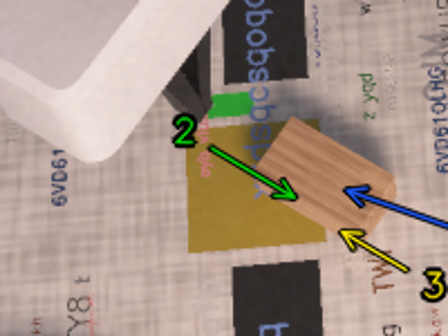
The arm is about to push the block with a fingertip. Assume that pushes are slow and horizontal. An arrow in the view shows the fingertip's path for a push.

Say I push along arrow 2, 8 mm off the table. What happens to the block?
It slides, and turns counterclockwise by about 10° (seen from above).
